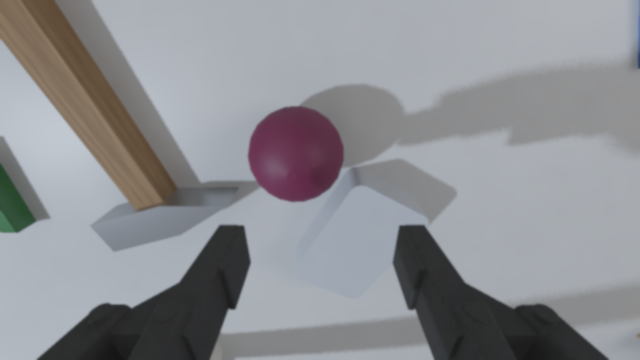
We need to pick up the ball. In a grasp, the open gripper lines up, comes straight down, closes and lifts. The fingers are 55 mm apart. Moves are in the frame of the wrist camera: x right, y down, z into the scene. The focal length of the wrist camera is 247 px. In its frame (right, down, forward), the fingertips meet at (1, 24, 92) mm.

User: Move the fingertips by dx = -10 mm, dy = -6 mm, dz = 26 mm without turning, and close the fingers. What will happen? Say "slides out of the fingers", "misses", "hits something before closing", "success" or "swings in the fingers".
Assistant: misses

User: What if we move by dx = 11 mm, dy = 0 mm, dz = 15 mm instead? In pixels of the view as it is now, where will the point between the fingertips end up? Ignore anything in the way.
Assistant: (347, 235)

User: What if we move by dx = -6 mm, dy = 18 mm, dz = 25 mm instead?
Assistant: (308, 268)

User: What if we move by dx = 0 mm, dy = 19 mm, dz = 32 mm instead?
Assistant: (321, 265)

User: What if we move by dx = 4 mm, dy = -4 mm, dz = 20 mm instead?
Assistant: (330, 223)
